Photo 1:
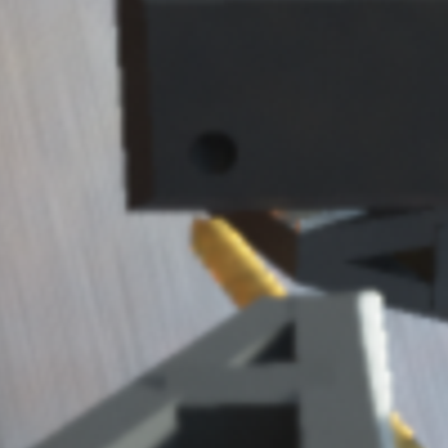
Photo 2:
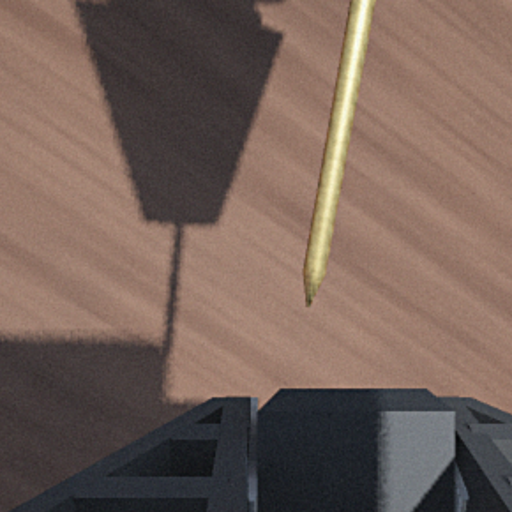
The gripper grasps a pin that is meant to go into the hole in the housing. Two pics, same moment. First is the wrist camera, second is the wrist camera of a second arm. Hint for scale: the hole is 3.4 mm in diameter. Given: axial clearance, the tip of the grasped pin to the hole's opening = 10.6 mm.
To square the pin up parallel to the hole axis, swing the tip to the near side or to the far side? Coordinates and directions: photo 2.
near side
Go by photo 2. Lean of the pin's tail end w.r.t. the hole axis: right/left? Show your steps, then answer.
Tip at x=307, y=307
30 mm back along its center line: x=354, y=45
If it were straight, that would be at x=308, y=63
The difference has a component of 44.6 px right
At about 8.47 px/mm, that's 44.6 / 8.47 = 5.3 mm
Its tail end leans asin(5.3 / 30) = 10° that way, so its tip points left
Final answer: right
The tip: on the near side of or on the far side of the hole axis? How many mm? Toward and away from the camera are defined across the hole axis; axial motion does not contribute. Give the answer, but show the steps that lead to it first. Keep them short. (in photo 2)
Photo 2: tip at x=307, y=307, hole at x=305, y=392
Photo 1: tip at x=194, y=220, hole at x=213, y=153
Let g be the gap along the axis, d the offset away from photo 2's camera, and s the offset to the right in photo 2
s ≈ 0.3 mm
In photo 2 it looks 10.6 mm out along the axis: 1.0 g - 0.02 d = 10.6
In photo 1 it looks -1.1 mm across the axis (right is positive): -1.0 d = -1.1
Solving: g = 10.6 mm, d = 1.1 mm
Final answer: far side, 1.1 mm
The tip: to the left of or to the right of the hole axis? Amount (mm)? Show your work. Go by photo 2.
Tip at x=307, y=307, hole at x=305, y=392
Gap along the axis ≈ 10.6 mm
Pushed straight in, it lands at x=307, y=392
Its miss has a component of 2.3 px right
Scale that way ≈ 8.09 px/mm
Offset = 2.3 / 8.09 = 0.3 mm
Final answer: right, 0.3 mm
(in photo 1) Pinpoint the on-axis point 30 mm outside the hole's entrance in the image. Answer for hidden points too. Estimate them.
x=207, y=384
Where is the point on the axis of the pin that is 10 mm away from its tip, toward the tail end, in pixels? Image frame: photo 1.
x=235, y=269
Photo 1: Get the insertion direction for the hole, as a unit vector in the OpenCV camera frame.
[0.01, -0.52, 0.85]
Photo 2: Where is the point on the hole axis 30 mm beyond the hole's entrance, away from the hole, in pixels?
x=305, y=147
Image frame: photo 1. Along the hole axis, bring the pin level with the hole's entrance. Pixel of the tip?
x=198, y=149
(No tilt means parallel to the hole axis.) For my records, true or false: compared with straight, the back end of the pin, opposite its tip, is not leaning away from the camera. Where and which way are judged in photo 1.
True
